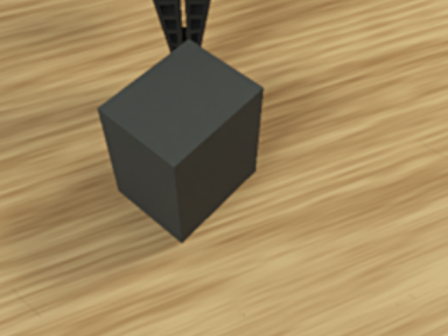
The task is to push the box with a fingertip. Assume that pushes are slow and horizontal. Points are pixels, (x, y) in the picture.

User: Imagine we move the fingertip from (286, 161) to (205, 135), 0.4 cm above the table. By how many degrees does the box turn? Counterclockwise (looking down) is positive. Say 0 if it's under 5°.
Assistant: 43
